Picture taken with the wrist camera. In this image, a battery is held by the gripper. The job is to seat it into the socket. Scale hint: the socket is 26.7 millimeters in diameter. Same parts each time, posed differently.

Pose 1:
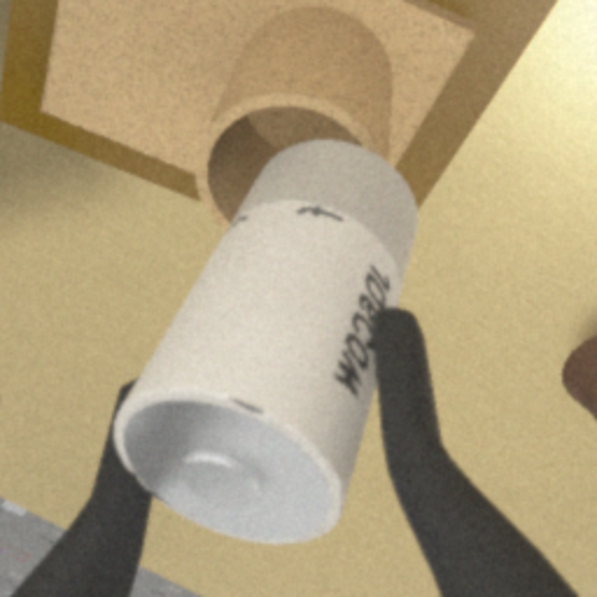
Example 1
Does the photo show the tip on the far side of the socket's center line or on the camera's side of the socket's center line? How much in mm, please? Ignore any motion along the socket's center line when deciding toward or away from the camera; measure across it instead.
far side, 1.4 mm
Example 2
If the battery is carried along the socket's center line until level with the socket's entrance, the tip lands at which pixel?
[335, 200]

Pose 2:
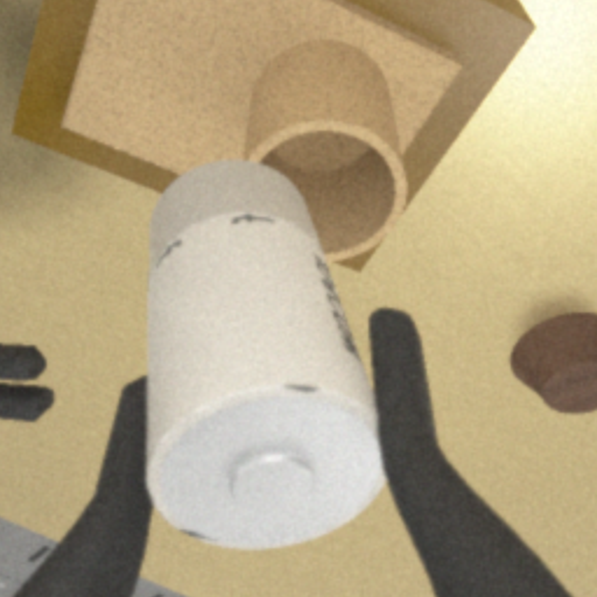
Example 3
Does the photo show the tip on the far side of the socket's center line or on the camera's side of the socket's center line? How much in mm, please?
camera's side, 3.9 mm
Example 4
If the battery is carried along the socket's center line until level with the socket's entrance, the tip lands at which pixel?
[238, 173]

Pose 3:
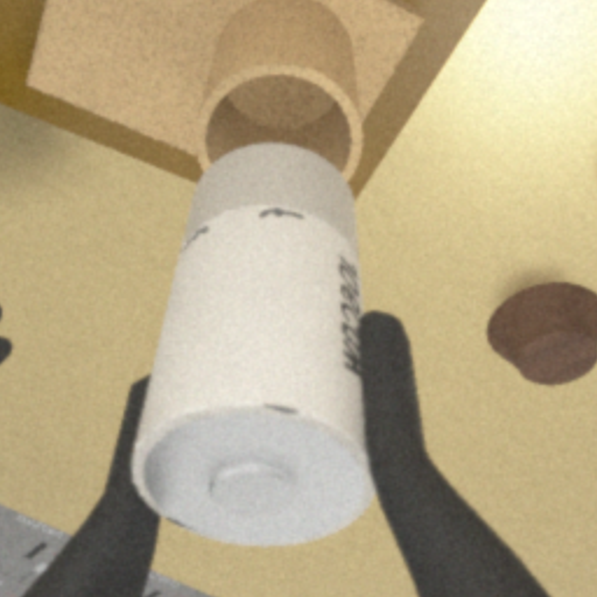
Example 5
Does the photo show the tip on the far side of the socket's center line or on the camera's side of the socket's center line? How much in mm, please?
camera's side, 0.1 mm
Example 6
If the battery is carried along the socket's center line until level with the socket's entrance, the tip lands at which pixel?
[278, 143]

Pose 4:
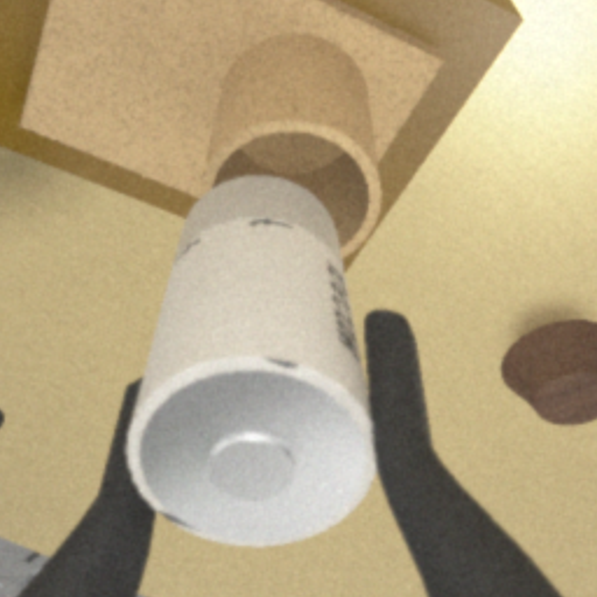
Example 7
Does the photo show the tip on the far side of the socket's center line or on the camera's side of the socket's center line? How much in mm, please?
far side, 3.8 mm
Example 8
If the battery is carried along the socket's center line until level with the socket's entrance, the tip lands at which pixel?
[261, 219]

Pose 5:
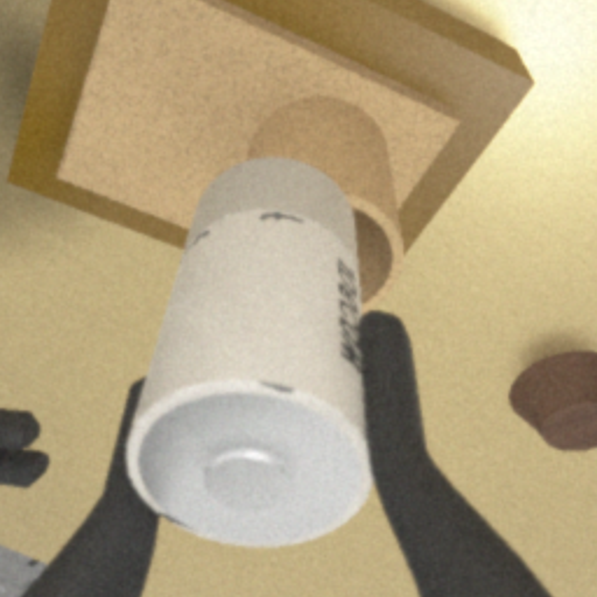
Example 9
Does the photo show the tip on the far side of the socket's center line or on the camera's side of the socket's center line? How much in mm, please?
camera's side, 13.1 mm
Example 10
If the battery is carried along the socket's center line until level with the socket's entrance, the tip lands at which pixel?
[275, 200]
